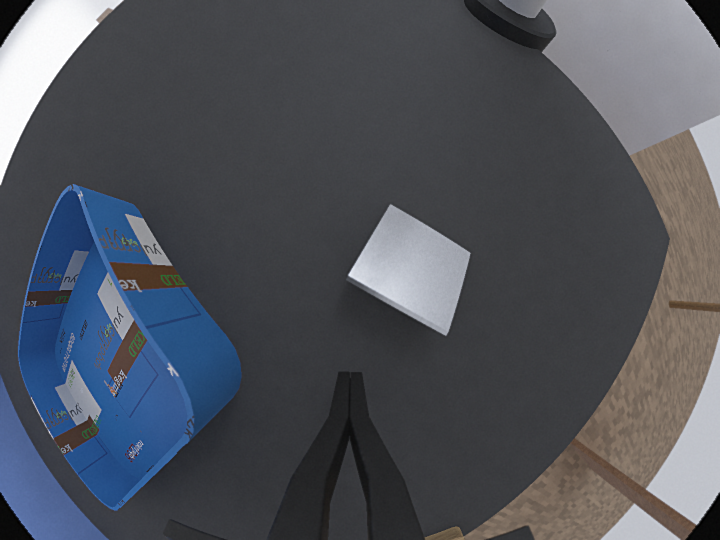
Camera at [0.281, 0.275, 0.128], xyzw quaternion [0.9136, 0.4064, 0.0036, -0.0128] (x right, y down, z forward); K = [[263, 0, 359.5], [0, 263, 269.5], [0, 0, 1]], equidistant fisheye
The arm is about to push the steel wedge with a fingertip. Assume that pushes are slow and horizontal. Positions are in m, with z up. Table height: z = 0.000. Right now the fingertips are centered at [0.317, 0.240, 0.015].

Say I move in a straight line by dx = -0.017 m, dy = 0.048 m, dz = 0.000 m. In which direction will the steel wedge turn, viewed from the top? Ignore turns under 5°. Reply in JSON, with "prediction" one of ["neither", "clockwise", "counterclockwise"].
{"prediction": "neither"}

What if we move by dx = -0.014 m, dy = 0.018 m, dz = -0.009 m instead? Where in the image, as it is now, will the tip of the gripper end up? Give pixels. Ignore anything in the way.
[358, 334]

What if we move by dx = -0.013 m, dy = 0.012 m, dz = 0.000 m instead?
[351, 347]

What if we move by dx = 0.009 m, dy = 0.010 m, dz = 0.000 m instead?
[379, 384]

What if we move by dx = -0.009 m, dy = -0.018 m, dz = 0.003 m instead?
[308, 395]

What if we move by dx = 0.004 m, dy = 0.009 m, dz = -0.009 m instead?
[368, 371]
